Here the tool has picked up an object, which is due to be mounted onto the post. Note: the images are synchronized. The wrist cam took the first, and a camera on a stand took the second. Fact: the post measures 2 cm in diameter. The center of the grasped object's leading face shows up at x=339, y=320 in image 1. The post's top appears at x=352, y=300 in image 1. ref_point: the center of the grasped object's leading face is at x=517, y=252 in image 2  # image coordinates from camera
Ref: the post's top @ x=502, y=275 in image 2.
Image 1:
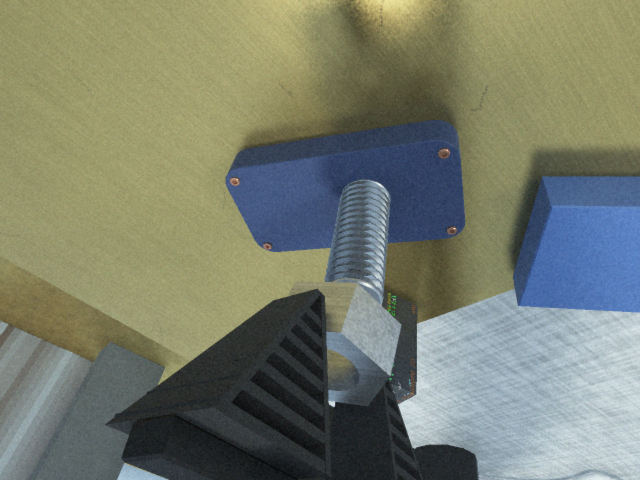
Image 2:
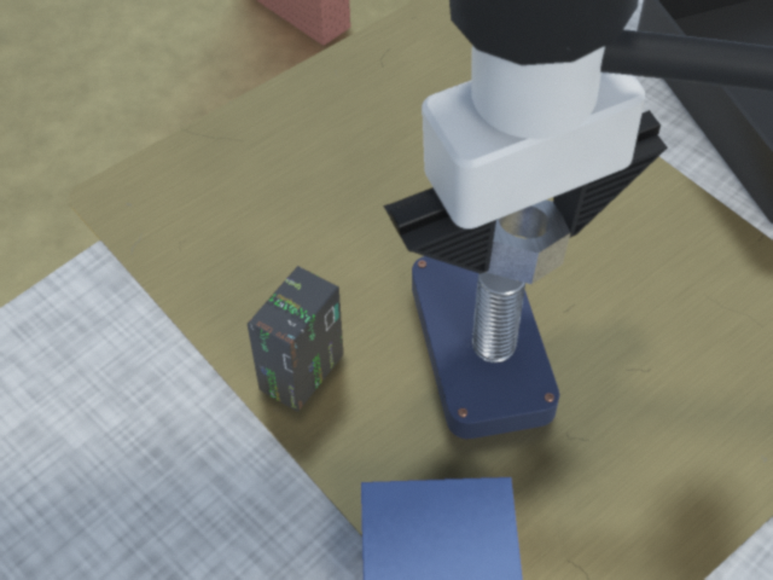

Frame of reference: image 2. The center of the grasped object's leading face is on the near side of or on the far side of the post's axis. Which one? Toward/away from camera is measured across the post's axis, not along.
far side
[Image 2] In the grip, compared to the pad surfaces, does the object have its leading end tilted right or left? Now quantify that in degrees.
left, 11°
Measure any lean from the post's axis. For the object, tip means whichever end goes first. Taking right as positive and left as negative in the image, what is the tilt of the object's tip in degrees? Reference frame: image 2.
-3°
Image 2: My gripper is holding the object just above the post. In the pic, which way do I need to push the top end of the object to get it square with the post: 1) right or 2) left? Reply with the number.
2
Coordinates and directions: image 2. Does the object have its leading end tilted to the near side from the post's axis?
yes
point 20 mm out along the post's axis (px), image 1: x=344, y=355
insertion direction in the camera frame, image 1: [0.15, -0.71, 0.68]
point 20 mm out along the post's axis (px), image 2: x=506, y=243
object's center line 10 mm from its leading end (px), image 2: x=521, y=234
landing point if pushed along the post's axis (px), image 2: x=515, y=270
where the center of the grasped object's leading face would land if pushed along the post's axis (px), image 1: x=344, y=289
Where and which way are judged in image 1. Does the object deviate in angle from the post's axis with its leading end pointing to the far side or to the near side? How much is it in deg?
far side, 3°
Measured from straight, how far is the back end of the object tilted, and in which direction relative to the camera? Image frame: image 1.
3°, toward the camera
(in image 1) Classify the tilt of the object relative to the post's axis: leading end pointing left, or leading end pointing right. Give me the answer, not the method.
right
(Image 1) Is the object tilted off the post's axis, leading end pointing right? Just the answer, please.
yes
